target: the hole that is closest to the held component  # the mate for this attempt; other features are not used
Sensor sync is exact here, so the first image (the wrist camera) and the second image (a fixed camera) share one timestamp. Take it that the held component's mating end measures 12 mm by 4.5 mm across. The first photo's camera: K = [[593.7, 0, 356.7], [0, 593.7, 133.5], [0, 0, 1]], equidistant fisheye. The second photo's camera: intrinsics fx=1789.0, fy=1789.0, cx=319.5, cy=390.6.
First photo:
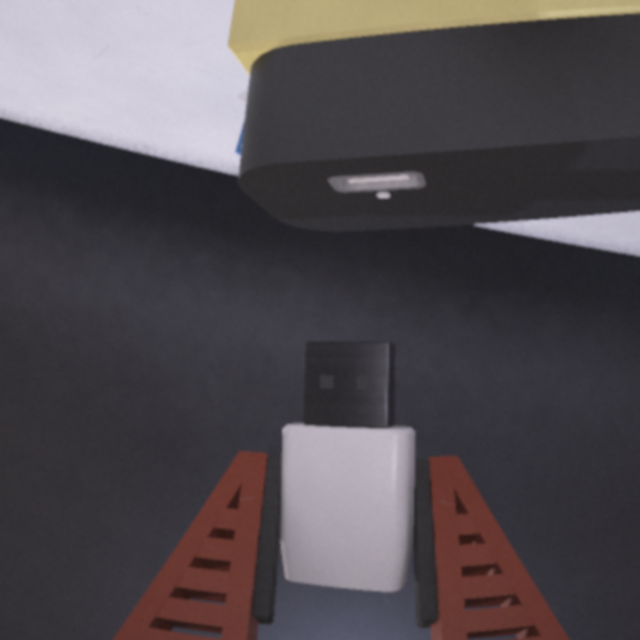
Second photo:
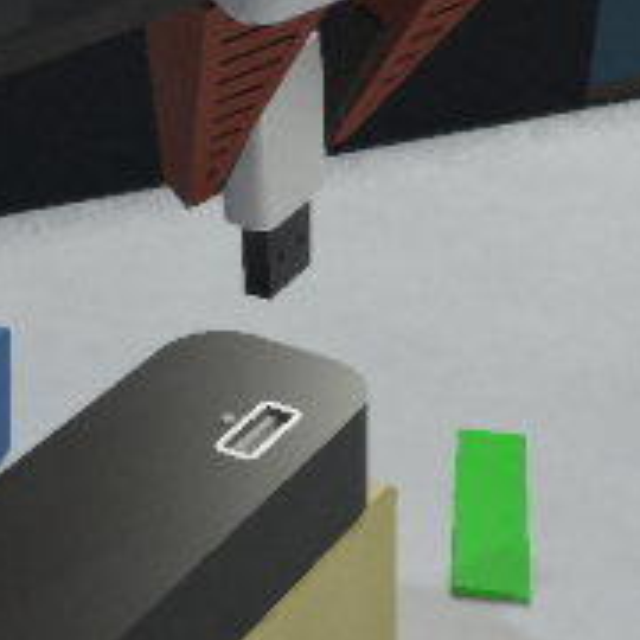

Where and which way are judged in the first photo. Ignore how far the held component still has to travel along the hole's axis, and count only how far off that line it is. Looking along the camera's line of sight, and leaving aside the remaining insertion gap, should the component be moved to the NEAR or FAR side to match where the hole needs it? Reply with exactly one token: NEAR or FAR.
FAR
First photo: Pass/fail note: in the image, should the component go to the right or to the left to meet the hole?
To the right
